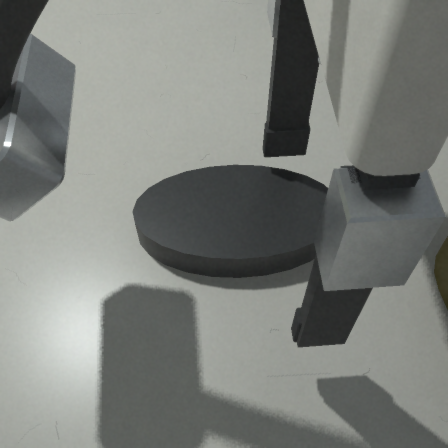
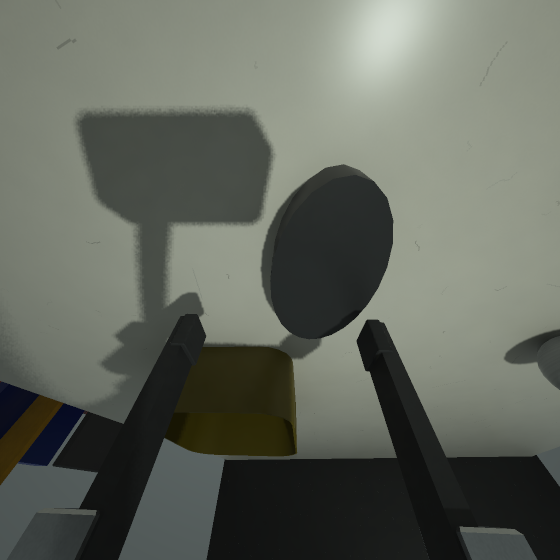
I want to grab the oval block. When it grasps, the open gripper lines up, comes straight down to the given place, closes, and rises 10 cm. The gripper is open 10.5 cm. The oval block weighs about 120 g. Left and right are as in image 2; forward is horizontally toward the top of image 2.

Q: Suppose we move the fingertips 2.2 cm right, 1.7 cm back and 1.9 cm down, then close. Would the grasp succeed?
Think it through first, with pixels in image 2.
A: Open fingertips: [244, 319] and [376, 324]
Their height above the table: 1.4 cm
Way in: clear.
The fingers overlap it by 0.8 cm from their tips.
Width at the pads: 5.1 cm
Once gripped, the pads press on it about 25° from head-on.
Weight: about 120 g
Center of mass: [322, 273], 4.7 cm horizontally from the middle of where it's gripped
The pads can hold that.
Answer: Yes.
